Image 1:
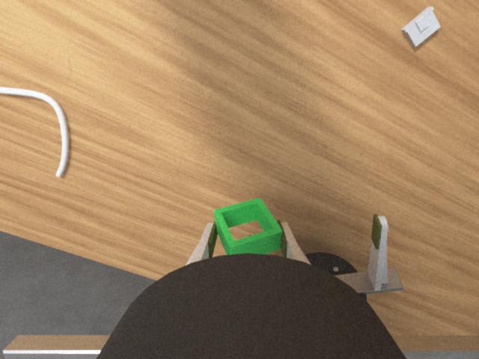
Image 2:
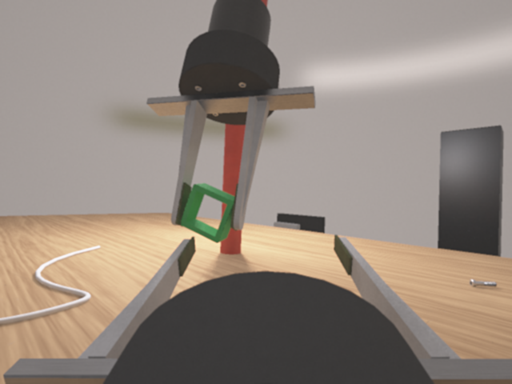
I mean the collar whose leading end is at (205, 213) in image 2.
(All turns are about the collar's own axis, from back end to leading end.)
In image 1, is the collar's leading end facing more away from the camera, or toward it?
away
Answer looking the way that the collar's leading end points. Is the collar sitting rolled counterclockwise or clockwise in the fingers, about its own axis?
counterclockwise
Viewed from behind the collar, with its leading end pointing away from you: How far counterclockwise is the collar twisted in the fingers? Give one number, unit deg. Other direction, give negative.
21
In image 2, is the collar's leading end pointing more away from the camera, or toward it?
toward
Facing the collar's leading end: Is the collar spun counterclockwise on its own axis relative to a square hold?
no
